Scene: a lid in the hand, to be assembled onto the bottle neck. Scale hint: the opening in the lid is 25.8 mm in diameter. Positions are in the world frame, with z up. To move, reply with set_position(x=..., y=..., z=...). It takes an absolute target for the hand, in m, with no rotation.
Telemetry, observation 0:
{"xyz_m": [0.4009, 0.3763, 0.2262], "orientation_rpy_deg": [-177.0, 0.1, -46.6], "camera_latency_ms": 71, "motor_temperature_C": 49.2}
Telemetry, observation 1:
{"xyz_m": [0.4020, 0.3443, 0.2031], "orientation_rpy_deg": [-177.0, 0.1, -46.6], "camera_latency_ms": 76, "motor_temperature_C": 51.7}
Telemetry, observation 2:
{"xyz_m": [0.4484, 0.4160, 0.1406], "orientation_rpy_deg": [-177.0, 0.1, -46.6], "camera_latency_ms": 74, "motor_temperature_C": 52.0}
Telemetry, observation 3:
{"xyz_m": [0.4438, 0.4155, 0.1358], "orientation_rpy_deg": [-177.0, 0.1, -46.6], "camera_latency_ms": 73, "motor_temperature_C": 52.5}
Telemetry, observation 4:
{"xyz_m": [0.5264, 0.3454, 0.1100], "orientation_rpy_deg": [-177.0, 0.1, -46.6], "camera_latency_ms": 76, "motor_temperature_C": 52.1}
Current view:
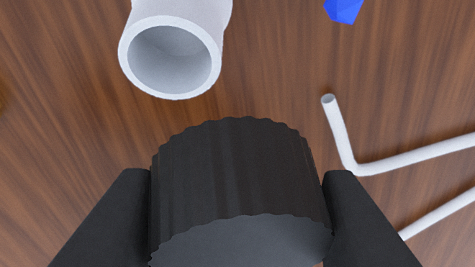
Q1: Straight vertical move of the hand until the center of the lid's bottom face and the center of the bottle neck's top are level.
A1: set_position(x=0.5264, y=0.3454, z=0.0813)

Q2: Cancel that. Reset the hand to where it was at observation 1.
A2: set_position(x=0.4020, y=0.3443, z=0.2031)
